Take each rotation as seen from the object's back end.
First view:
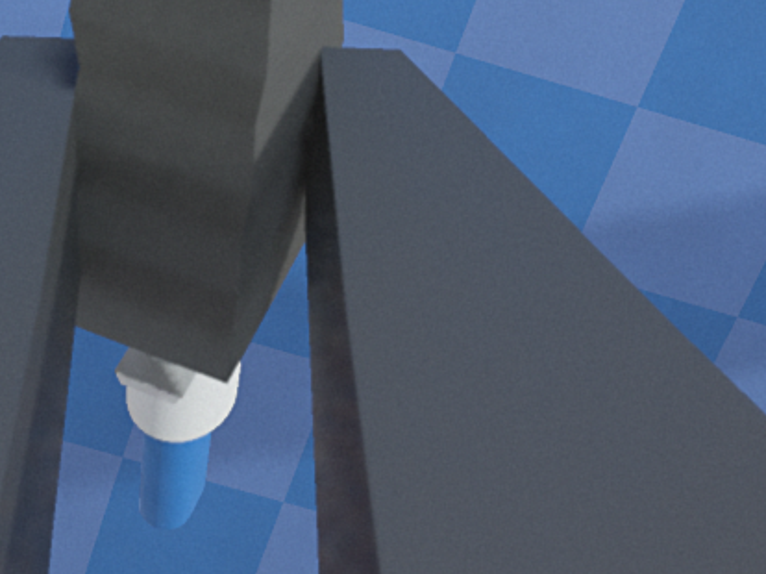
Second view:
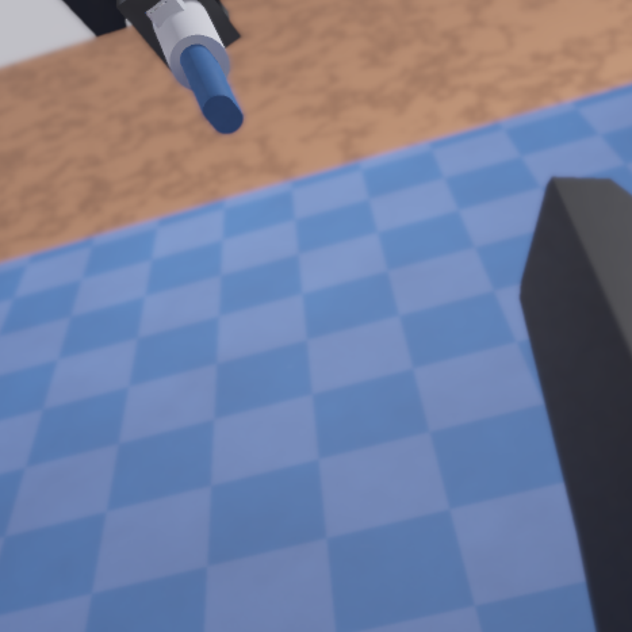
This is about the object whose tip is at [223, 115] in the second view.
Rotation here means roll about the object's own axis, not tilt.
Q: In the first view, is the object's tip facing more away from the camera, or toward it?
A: Away
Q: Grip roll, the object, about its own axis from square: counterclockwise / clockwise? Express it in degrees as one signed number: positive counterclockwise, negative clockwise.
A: -22
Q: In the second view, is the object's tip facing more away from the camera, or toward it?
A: Toward
